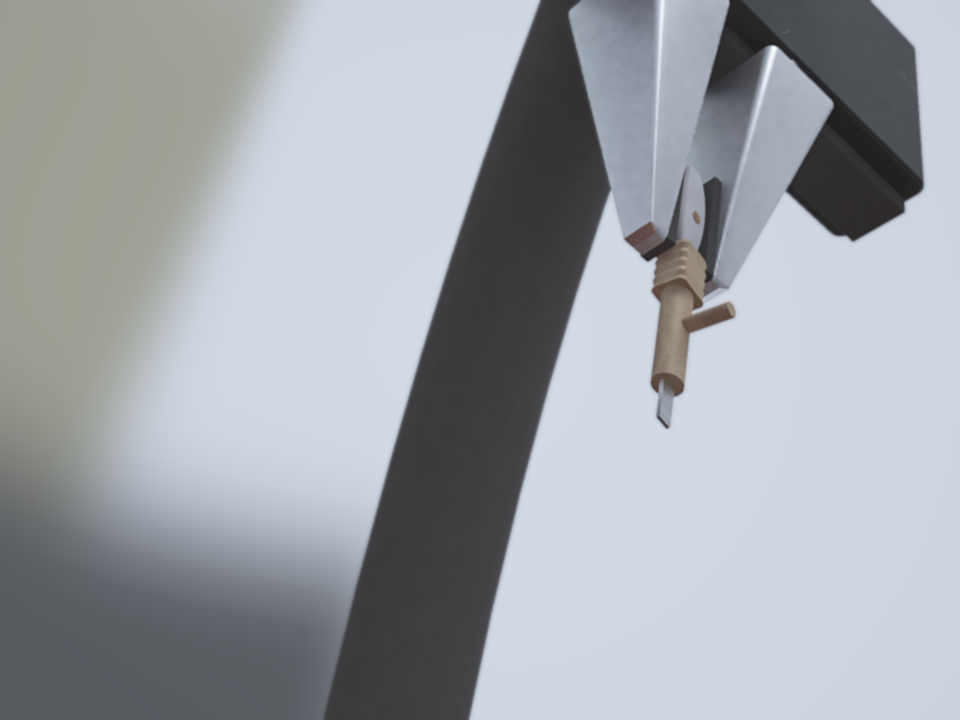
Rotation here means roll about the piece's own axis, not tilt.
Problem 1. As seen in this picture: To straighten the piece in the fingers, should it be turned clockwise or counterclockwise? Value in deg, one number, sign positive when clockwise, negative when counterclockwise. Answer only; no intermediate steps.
-12

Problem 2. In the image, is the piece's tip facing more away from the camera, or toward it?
Toward
